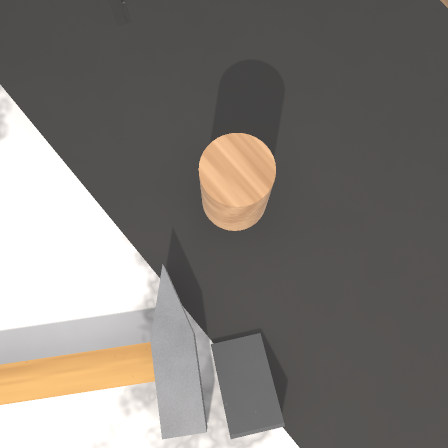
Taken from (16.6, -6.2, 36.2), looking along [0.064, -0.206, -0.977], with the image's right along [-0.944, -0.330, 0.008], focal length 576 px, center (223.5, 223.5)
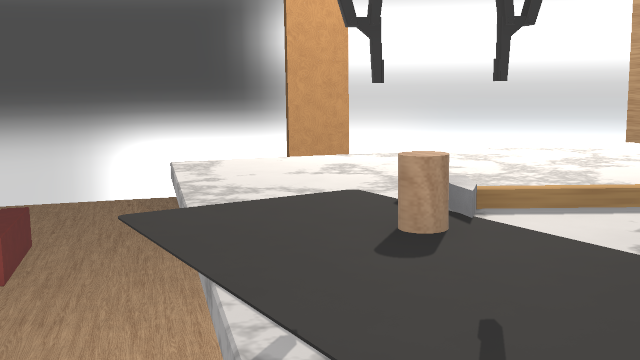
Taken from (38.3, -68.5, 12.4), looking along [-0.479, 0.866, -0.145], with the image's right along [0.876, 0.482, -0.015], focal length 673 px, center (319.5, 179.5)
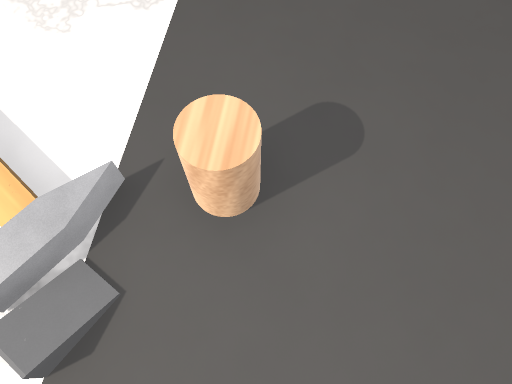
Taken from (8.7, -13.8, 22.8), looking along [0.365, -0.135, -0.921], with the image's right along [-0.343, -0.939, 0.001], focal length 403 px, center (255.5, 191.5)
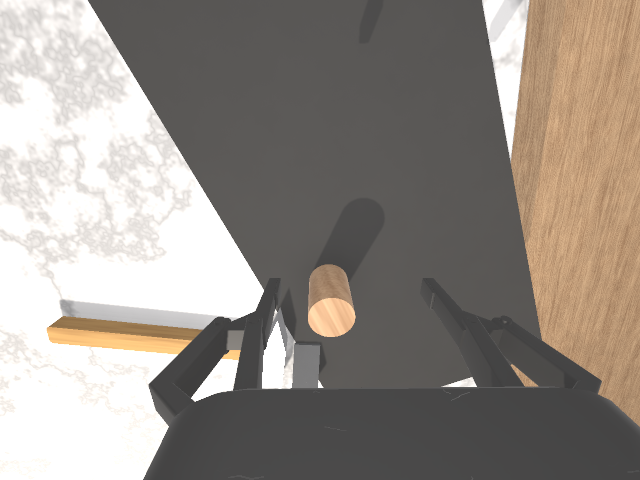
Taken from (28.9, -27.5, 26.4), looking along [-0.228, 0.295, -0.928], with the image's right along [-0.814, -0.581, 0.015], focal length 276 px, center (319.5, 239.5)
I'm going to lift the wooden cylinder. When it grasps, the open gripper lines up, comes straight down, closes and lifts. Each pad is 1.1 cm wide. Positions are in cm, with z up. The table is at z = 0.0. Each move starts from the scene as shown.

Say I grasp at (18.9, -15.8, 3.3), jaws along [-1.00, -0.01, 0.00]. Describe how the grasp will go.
It's held firmly, and lifts cleanly.

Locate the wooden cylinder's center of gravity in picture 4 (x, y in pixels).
(329, 297)

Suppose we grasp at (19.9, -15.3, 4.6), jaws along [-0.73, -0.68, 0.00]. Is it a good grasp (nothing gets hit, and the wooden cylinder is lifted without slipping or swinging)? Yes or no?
Yes

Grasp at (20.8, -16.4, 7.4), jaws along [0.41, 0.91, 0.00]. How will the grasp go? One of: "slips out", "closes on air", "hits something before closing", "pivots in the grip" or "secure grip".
closes on air
